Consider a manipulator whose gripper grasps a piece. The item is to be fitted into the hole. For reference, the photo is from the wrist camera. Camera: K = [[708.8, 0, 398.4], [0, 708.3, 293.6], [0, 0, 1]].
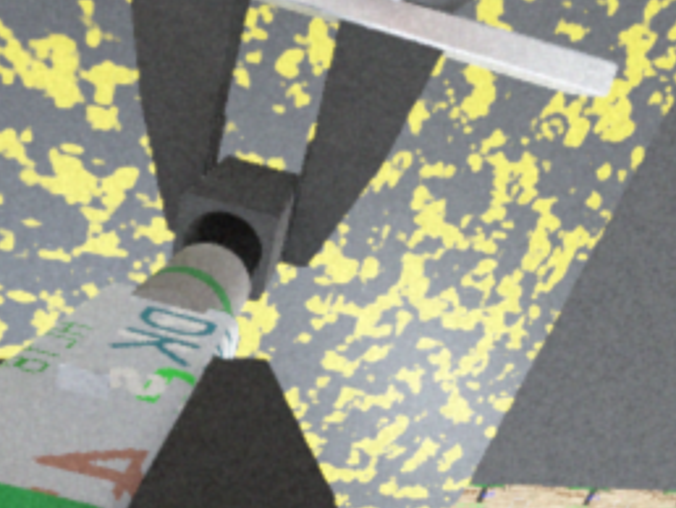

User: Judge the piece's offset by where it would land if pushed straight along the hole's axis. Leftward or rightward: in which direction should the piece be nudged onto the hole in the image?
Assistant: Leftward
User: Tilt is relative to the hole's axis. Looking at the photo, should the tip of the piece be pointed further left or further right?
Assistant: It should be pointed further right.
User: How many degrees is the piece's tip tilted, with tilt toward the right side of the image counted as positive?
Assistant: -2°
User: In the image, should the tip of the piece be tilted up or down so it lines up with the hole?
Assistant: up
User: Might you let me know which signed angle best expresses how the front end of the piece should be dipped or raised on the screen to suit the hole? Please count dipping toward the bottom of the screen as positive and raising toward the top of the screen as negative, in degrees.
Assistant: -7°
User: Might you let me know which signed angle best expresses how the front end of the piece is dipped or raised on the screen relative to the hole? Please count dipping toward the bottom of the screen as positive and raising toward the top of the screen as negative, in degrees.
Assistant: +7°
